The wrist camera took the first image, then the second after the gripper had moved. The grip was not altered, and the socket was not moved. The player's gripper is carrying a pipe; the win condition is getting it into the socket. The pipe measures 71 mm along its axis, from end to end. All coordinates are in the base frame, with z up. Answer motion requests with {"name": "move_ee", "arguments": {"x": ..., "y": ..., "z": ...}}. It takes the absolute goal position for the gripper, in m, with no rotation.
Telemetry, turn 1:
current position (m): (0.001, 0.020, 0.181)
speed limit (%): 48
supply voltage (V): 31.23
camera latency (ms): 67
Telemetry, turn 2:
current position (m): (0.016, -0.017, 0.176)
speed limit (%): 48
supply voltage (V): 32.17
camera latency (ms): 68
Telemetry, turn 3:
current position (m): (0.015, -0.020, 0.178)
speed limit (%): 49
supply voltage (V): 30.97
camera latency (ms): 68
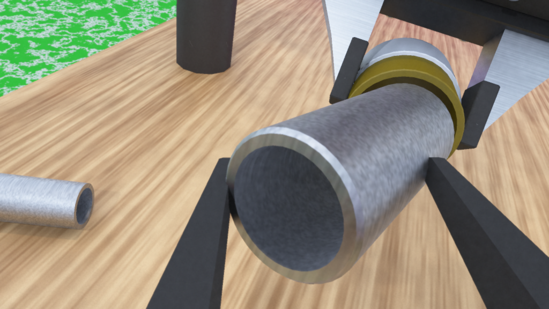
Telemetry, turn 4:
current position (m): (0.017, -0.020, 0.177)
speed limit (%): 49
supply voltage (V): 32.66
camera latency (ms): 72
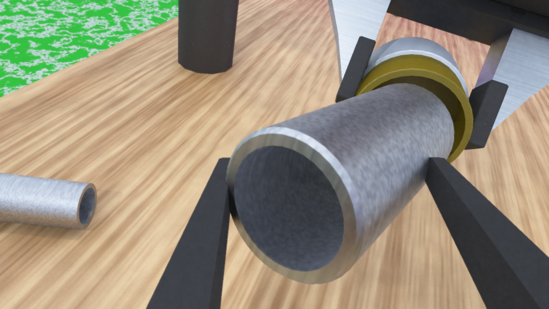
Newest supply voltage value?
32.66 V
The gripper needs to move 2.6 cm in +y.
{"name": "move_ee", "arguments": {"x": 0.017, "y": 0.006, "z": 0.177}}
